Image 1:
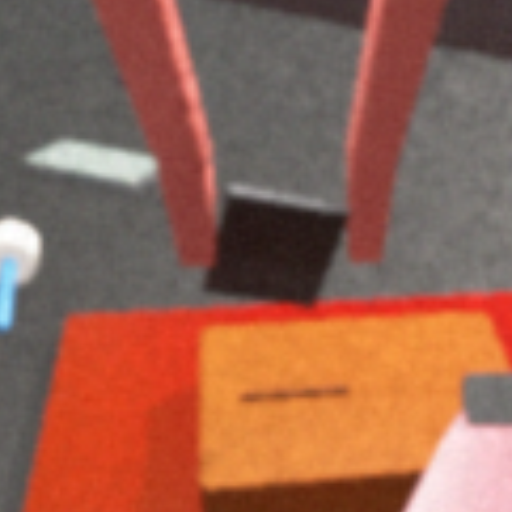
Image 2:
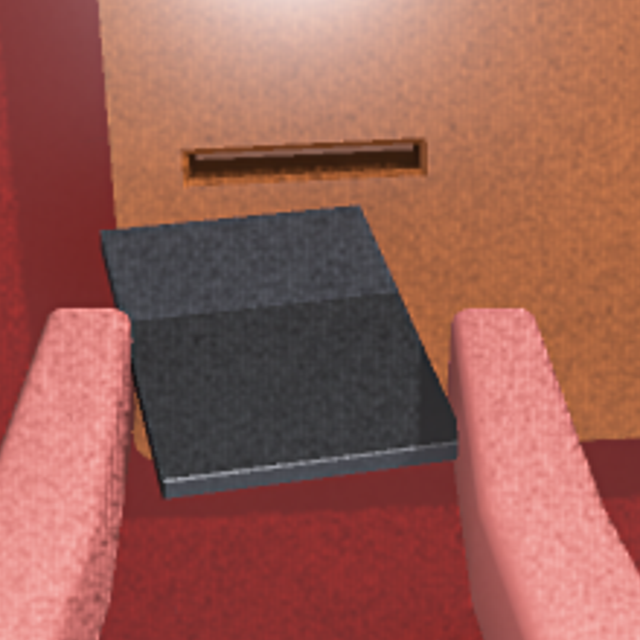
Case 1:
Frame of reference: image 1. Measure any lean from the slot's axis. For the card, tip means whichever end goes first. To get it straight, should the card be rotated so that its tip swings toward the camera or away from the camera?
Toward the camera

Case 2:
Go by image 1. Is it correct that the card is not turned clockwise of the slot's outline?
No

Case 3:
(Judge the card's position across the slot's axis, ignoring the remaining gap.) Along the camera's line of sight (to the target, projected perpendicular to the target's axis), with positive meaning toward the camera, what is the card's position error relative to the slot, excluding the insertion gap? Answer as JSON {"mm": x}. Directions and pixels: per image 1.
{"mm": 1.1}

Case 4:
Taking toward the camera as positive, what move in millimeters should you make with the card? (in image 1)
-1.1 mm

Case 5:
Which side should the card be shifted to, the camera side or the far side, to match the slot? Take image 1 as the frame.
The far side, 1.1 mm.

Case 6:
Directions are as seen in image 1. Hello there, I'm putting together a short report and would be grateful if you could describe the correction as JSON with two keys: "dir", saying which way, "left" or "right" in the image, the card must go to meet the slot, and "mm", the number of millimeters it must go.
{"dir": "right", "mm": 6.9}

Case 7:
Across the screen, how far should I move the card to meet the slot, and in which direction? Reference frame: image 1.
6.9 mm to the right

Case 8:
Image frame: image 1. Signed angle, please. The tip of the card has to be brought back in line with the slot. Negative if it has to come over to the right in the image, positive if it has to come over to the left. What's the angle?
-12.9°

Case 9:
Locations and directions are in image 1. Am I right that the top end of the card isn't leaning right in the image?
No
